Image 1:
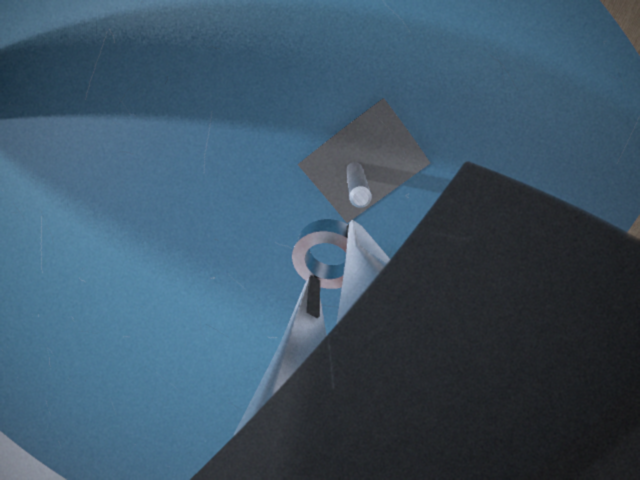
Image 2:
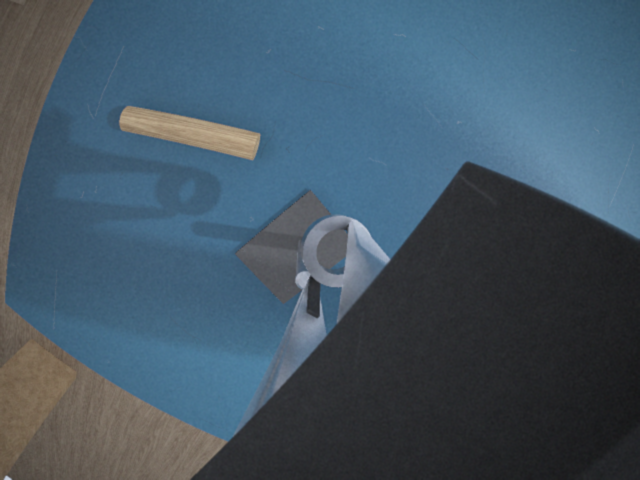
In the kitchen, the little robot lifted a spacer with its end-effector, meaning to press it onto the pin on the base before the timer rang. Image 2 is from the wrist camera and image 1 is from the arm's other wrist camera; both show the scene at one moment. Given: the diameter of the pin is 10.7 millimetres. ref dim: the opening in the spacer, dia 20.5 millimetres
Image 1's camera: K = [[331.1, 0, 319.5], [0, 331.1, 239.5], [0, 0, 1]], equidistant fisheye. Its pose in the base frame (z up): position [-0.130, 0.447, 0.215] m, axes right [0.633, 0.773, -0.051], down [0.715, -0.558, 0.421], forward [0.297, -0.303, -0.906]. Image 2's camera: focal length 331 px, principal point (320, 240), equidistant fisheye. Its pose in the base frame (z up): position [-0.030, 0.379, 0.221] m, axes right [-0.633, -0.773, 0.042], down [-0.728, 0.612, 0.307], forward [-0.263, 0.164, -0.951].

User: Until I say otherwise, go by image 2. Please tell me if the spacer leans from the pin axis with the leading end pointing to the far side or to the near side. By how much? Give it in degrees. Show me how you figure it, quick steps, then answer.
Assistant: Leading end at (334, 248)
10 mm back along its center line: (338, 252)
If it were straight, that would be at (336, 255)
The difference has a component of 3.1 px to the near side
At about 2.11 px/mm, that's 3.1 / 2.11 = 1.5 mm
Its tail end leans asin(1.5 / 10) = 9° that way, so its leading end points to the far side
Answer: far side, 9°

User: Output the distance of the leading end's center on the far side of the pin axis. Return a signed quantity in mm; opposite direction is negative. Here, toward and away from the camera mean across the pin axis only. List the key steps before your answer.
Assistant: Image 2: leading end at (334, 248), pin at (305, 281)
Image 1: leading end at (330, 248), pin at (360, 198)
Let g be the gap along the axis, d the offset away from image 2's camera, and s the offset to the right in image 2
s ≈ 15.9 mm
In image 2 it looks -15.8 mm out along the axis: 0.43 g + 0.9 d - 0.1 s = -15.8
In image 1 it looks 20.1 mm out along the axis: 0.31 g - 0.94 d - 0.14 s = 20.1
Solving: g = 9.9 mm, d = -20.5 mm
Answer: -20.5

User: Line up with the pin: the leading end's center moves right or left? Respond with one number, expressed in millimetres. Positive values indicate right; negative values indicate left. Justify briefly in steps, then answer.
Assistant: Leading end at (334, 248), pin at (305, 281)
Gap along the axis ≈ 9.7 mm
Pushed straight on, it lands at (332, 241)
Its miss has a component of 31.1 px right
Scale that way ≈ 1.96 px/mm
Offset = 31.1 / 1.96 = 15.9 mm
Answer: -15.9

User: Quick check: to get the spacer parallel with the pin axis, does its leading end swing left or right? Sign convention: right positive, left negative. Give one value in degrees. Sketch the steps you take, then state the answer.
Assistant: Leading end at (334, 248)
10 mm back along its center line: (338, 252)
If it were straight, that would be at (336, 255)
The difference has a component of 3.1 px right
At about 2.25 px/mm, that's 3.1 / 2.25 = 1.4 mm
Its tail end leans asin(1.4 / 10) = 8° that way, so its leading end points left
Answer: 8
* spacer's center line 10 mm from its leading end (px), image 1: (327, 261)
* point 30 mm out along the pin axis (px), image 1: (365, 221)
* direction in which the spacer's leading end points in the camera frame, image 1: [0.17, -0.56, 0.81]
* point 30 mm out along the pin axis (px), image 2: (305, 310)
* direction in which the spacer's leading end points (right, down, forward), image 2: [-0.16, -0.15, 0.98]
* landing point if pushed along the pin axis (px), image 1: (330, 239)

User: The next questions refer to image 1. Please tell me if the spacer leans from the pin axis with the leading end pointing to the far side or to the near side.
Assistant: near side

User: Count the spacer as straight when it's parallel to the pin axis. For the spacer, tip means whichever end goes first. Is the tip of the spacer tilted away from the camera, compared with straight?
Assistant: No
